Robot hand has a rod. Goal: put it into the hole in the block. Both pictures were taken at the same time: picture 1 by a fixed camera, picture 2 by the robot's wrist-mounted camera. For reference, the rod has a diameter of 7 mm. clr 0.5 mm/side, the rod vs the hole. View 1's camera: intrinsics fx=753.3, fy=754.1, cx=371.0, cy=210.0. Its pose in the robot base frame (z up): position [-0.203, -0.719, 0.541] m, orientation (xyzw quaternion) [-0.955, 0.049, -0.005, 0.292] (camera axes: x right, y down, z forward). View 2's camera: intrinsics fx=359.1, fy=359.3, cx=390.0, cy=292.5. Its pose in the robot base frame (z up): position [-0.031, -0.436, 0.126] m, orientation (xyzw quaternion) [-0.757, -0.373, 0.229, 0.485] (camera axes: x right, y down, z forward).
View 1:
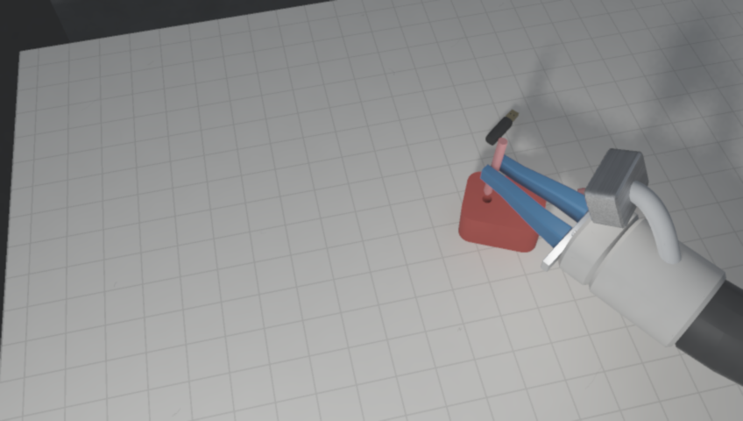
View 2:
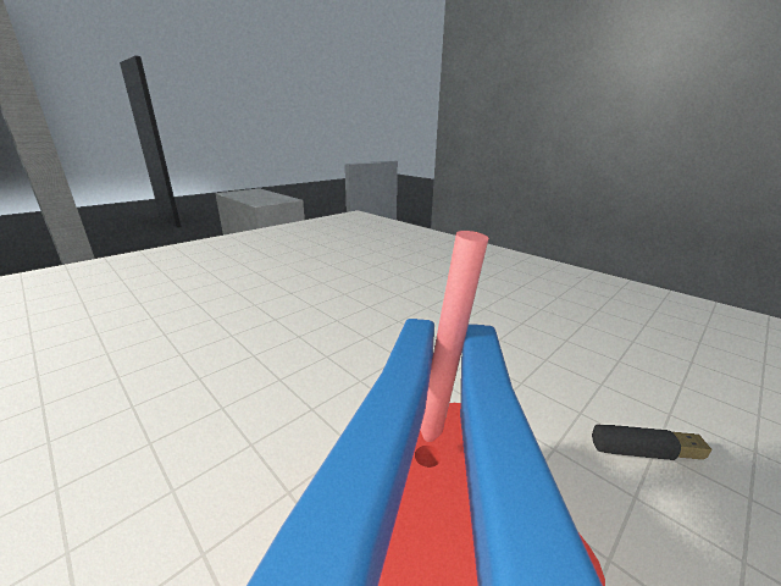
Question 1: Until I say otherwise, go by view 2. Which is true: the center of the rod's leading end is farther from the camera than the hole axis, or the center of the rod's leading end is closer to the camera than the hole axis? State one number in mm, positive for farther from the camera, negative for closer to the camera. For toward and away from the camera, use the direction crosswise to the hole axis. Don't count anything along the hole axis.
+1
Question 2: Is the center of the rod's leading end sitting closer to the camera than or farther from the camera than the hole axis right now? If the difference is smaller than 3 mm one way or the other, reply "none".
none
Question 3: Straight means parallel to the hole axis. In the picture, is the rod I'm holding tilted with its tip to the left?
Yes
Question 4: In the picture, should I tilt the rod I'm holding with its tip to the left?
No
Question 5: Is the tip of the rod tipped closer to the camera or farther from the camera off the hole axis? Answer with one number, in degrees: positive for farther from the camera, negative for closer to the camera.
+2
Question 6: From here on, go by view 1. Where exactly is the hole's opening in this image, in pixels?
(487, 199)
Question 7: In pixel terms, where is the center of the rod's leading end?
(487, 193)
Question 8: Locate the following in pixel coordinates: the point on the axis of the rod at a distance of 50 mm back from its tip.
(499, 153)
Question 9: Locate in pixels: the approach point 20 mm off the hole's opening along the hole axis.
(489, 184)
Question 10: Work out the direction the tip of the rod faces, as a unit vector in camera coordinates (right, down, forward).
[-0.06, 0.60, 0.80]
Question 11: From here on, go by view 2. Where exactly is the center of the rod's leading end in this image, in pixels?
(429, 437)
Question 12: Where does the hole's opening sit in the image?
(427, 456)
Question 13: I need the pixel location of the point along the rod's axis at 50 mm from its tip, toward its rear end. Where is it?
(460, 290)
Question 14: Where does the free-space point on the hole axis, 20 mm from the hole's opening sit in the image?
(431, 405)
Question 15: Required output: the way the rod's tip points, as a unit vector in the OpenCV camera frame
[-0.10, 0.88, 0.46]
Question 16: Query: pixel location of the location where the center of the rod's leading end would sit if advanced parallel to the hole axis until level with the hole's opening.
(427, 453)
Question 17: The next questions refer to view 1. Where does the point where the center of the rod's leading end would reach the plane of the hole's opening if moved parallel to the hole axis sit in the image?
(486, 198)
